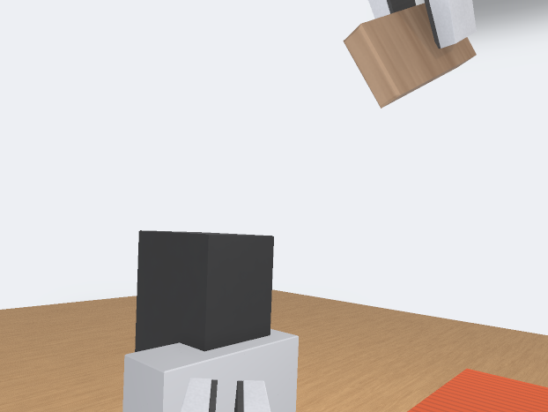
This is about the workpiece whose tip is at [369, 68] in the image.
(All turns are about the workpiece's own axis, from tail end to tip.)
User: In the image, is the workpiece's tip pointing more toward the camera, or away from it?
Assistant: toward

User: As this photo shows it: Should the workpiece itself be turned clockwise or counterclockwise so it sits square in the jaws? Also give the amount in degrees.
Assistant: 17 degrees clockwise

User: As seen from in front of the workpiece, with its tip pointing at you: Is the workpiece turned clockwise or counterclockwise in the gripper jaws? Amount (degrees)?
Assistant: 17 degrees counterclockwise

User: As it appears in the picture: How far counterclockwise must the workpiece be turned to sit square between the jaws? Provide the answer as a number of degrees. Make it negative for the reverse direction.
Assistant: -17
